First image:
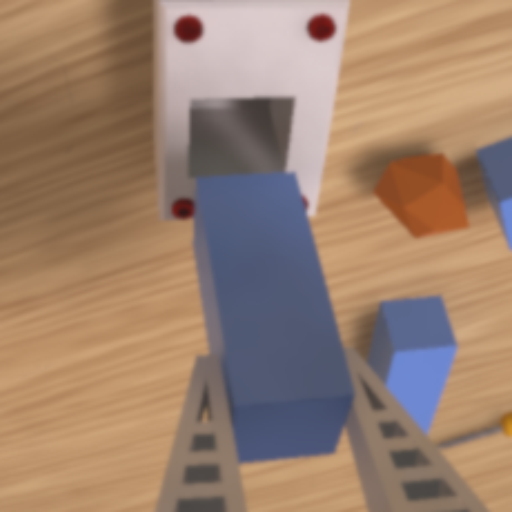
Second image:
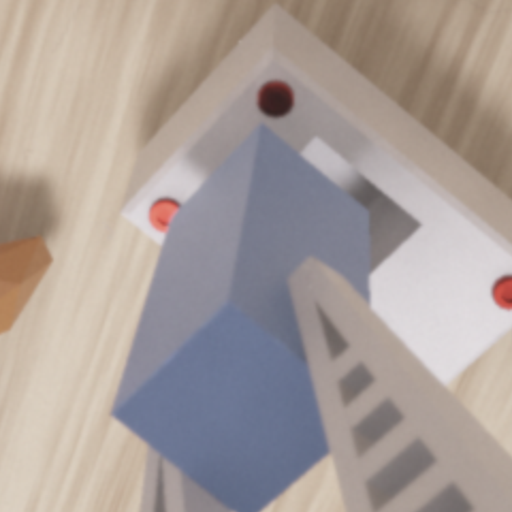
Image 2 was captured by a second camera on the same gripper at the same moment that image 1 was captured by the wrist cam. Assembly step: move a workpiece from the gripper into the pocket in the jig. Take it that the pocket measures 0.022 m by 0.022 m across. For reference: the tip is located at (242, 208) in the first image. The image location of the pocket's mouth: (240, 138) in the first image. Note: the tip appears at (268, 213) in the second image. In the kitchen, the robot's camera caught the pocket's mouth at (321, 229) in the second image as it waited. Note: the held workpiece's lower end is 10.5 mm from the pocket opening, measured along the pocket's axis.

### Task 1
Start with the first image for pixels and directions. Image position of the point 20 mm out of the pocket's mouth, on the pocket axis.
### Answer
(252, 203)
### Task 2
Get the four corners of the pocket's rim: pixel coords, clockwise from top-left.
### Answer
(189, 98), (295, 96), (285, 175), (187, 178)
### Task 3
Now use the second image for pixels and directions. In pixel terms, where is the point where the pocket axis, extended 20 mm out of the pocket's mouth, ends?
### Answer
(323, 286)
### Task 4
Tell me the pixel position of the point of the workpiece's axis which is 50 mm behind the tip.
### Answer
(241, 393)
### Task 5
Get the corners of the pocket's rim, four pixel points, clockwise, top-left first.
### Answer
(316, 136), (423, 224), (326, 316), (222, 233)
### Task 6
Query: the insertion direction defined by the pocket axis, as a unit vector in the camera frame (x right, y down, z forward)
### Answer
[0.16, -0.37, 0.91]
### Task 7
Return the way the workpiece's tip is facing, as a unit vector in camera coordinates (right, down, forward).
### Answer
[0.20, -0.38, 0.90]
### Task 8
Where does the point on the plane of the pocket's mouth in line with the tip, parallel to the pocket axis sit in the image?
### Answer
(269, 186)
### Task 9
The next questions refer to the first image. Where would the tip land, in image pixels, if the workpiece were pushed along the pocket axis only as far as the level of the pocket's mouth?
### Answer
(236, 175)
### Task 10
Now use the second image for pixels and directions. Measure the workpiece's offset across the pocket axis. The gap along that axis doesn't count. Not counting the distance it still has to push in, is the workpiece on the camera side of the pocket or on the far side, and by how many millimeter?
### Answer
On the camera side, 7.2 mm.
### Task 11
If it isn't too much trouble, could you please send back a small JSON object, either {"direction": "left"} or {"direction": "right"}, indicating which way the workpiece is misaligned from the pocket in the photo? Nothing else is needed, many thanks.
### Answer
{"direction": "left"}
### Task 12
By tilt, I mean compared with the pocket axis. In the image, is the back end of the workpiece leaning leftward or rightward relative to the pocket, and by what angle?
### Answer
Leftward, 2°
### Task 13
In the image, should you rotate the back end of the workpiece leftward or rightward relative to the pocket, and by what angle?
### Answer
Rightward, 2°
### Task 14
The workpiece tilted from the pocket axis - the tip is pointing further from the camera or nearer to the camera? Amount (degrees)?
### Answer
nearer, 1 degree
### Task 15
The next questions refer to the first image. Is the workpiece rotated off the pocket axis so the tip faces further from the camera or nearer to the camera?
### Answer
nearer
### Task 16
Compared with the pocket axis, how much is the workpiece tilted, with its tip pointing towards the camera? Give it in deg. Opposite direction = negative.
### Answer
+2
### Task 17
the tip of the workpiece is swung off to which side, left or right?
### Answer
left
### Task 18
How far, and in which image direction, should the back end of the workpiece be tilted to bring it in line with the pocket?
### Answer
2° to the left
